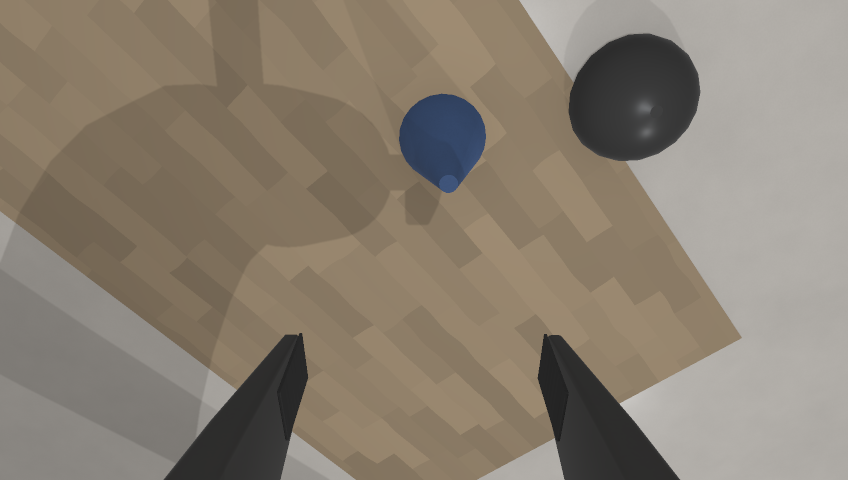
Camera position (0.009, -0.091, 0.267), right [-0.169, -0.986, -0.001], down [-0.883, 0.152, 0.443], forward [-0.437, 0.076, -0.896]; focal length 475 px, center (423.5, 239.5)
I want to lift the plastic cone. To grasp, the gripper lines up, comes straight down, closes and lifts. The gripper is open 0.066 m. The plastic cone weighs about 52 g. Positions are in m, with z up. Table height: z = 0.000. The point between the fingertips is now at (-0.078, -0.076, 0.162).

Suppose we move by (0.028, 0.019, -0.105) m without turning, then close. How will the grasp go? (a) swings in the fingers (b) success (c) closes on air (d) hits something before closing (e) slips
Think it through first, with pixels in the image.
Open fingertips: (299, 160) and (444, 160)
Their height above the table: 0.057 m
Way in: a finger hits the plastic cone at (447, 174).
Answer: d
